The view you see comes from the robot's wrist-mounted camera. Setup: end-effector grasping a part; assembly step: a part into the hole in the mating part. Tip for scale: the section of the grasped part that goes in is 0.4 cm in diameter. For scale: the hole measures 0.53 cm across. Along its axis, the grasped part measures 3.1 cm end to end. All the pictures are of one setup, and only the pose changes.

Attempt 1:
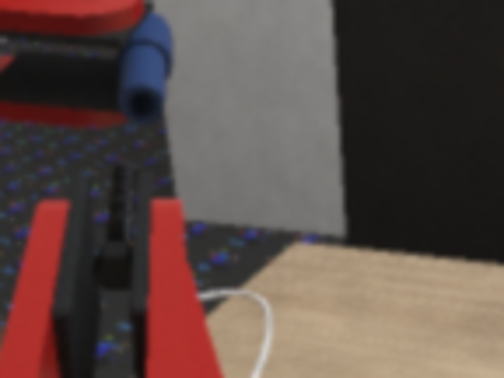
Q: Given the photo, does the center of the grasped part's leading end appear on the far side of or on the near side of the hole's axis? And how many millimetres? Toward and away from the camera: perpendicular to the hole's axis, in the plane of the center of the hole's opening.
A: 0 mm
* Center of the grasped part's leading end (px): (124, 171)
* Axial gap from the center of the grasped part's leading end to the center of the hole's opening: 28 mm

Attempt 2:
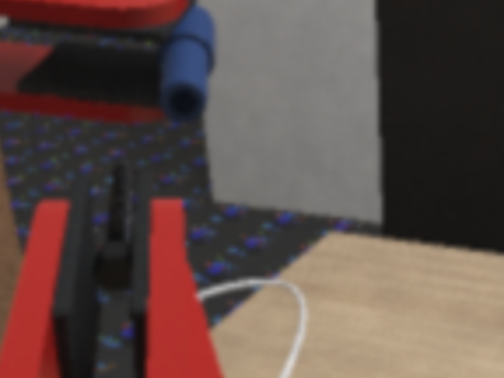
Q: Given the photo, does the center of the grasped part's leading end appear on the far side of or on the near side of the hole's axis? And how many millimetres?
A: Far side, 3 mm
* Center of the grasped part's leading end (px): (124, 171)
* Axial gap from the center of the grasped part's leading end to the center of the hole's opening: 23 mm

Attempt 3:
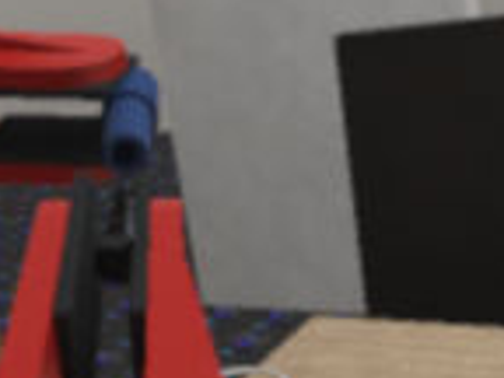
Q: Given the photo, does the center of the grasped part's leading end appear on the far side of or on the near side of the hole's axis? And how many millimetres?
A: Far side, 1 mm
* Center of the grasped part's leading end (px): (125, 195)
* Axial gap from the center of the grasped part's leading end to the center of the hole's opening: 15 mm

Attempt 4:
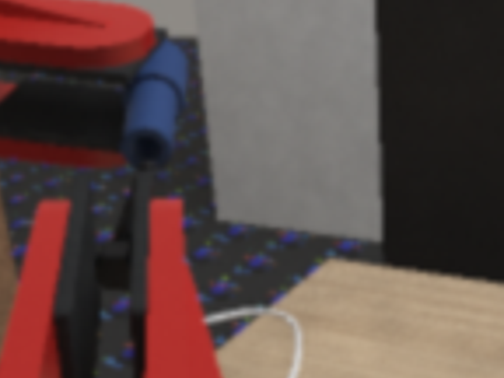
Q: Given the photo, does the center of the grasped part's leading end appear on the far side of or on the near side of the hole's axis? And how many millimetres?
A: Far side, 1 mm
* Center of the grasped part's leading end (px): (148, 170)
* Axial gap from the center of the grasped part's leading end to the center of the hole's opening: 6 mm

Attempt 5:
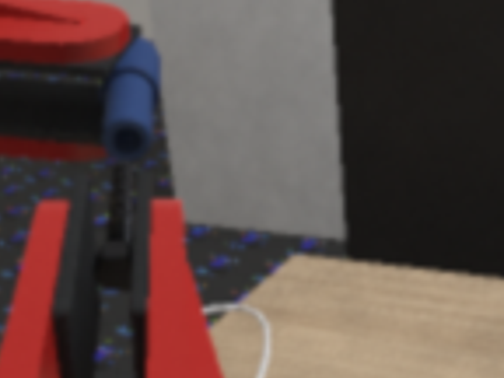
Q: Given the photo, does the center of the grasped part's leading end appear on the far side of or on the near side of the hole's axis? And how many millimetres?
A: 0 mm
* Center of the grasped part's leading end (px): (124, 171)
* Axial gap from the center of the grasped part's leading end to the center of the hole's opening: 11 mm

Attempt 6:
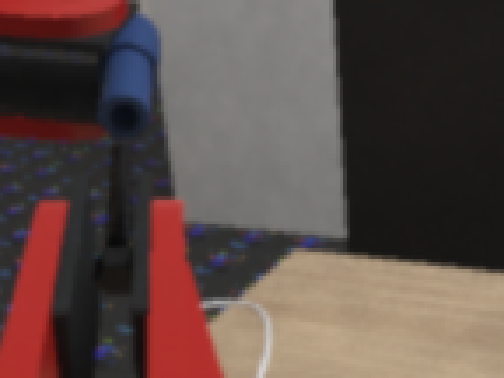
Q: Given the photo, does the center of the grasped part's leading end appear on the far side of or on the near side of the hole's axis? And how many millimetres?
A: Far side, 2 mm
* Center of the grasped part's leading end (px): (122, 150)
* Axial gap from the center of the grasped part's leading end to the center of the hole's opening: 9 mm
